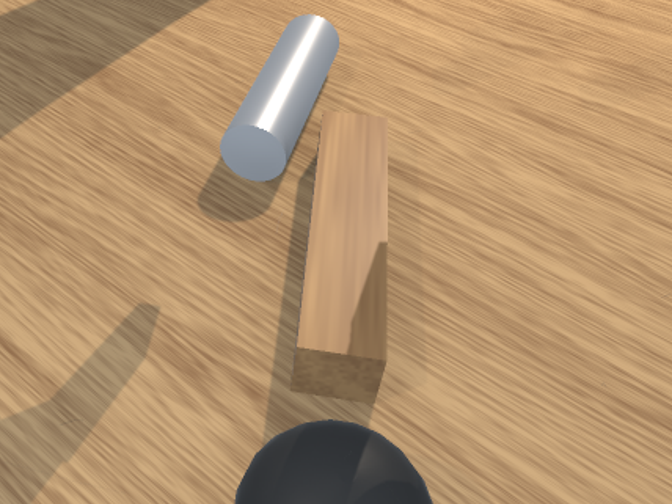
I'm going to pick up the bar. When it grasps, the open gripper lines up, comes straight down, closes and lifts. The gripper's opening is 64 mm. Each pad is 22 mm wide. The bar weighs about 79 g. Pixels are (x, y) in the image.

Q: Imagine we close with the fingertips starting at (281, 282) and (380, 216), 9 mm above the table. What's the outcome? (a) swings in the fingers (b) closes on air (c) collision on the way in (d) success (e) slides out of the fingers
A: c
